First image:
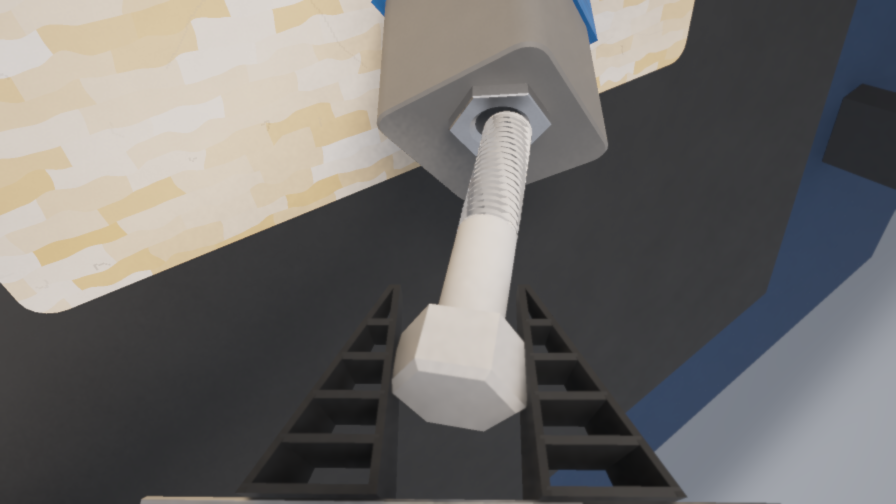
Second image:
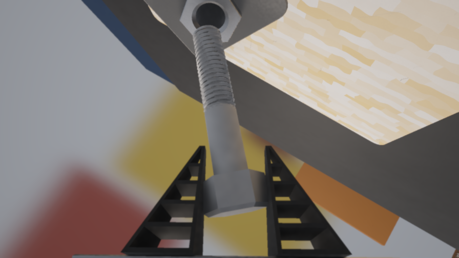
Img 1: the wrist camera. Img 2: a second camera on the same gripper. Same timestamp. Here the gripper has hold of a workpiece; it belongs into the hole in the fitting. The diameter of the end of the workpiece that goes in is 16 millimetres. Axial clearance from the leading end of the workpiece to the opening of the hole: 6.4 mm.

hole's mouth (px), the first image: [499, 127]
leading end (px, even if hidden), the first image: [508, 131]
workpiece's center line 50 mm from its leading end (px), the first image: [485, 242]
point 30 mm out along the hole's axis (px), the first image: [504, 203]
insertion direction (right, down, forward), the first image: [-0.01, -0.89, 0.46]
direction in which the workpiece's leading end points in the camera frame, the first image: [0.19, -0.72, 0.66]
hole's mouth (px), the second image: [210, 19]
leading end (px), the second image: [206, 35]
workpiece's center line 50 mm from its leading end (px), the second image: [221, 115]
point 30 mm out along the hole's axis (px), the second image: [205, 53]
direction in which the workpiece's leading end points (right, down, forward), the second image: [-0.17, -0.91, 0.38]
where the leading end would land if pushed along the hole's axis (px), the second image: [207, 28]
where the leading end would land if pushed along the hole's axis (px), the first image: [506, 116]

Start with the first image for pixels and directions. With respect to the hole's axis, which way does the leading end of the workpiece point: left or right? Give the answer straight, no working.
right

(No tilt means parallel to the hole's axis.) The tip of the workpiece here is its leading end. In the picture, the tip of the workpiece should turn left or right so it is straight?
left

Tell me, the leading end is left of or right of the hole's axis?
right

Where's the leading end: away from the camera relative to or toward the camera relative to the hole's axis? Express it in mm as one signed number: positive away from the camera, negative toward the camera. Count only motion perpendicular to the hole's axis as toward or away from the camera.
-5.3

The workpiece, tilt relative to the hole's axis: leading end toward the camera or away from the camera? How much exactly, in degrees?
away, 17°
